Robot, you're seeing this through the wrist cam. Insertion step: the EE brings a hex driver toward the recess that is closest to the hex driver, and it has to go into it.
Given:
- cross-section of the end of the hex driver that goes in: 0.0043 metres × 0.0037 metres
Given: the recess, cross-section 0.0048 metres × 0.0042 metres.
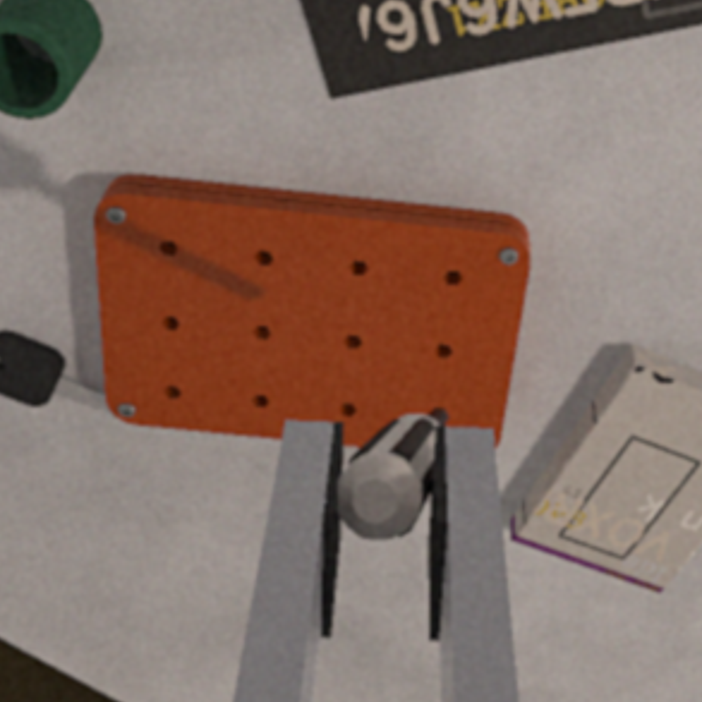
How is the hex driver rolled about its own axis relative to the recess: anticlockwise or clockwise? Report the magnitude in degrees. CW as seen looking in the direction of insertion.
Can't tell exactly from this view: somewhere between 21° clockwise and 16° anticlockwise. I'd look again from closer, or from another side.
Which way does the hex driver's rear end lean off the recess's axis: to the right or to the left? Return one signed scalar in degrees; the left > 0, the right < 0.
+5
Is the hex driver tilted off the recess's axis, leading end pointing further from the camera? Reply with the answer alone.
yes
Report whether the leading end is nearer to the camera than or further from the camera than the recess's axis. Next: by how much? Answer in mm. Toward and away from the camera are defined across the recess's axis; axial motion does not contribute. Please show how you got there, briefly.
Leading end at [439, 416], recess at [453, 277]
Gap along the axis ≈ 45.4 mm
Pushed straight in, it lands at [446, 291]
Its miss has a component of 14.2 px further from the camera
Scale that way ≈ 3.49 px/mm
Offset = 14.2 / 3.49 = 4.1 mm
Answer: further, 4.1 mm
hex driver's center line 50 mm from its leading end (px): [412, 451]
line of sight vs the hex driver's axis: 8°
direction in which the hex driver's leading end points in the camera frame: [0.08, 0.00, 1.00]
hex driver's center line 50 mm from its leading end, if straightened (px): [429, 605]
